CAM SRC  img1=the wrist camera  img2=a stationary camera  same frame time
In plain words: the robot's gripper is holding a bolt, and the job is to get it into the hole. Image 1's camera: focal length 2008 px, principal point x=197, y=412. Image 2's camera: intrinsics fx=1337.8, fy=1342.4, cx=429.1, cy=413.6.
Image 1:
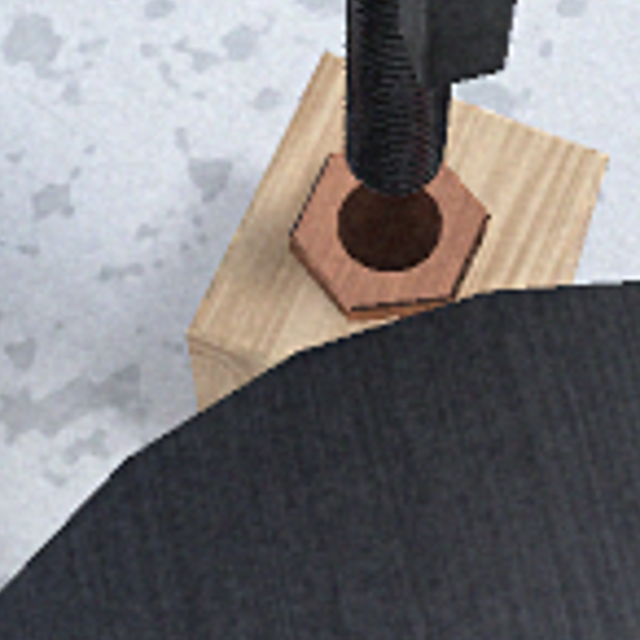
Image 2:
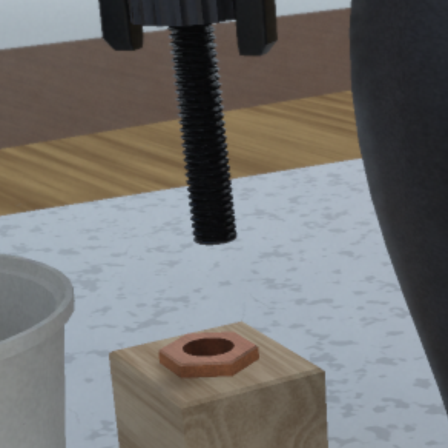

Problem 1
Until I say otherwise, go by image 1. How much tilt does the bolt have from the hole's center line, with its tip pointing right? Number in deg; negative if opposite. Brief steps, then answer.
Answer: Tip at x=395, y=154
10 mm back along its center line: x=398, y=86
If it were straight, that would be at x=399, y=91
The difference has a component of 1.9 px left
At about 13.51 px/mm, that's 1.9 / 13.51 = 0.1 mm
Its top leans asin(0.1 / 10) = 1° that way, so its tip points right
=> 1
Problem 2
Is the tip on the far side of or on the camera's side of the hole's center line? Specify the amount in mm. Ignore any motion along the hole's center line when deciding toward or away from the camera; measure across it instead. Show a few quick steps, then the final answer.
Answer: Image 1: tip at x=395, y=154, hole at x=389, y=224
Image 2: tip at x=215, y=239, hole at x=208, y=346
Let g be the gap along the axis, d the offset away from image 1's camera, and s the offset to the right in image 1
s ≈ 0.0 mm
In image 1 it looks 5.5 mm out along the axis: 0.43 g + 0.9 d = 5.5
In image 2 it looks 18.7 mm out along the axis: 0.93 g + 0.26 d + 0.25 s = 18.7
Solving: g = 21.2 mm, d = -4.0 mm
=> camera's side, 4.0 mm
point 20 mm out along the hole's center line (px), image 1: x=397, y=116
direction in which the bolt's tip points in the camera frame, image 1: [0.07, 0.38, 0.92]
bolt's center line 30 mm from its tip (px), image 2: x=195, y=64
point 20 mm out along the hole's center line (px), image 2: x=200, y=241
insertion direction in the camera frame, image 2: [0.01, 0.91, 0.41]
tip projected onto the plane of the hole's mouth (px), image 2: x=223, y=351
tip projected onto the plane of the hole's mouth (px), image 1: x=386, y=263
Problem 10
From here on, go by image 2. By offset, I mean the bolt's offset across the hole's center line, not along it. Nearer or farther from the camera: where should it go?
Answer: farther
